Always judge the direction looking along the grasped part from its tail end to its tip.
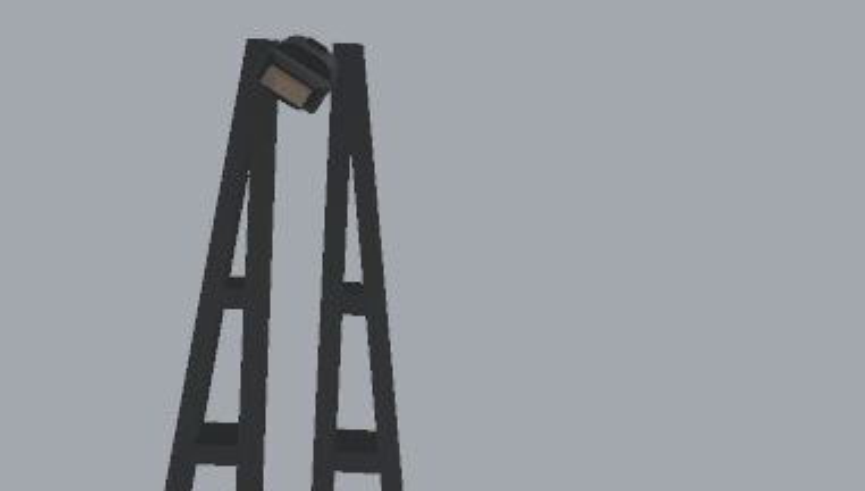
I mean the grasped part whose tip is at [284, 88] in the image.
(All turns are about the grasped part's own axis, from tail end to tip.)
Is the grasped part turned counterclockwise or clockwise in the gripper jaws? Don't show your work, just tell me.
counterclockwise
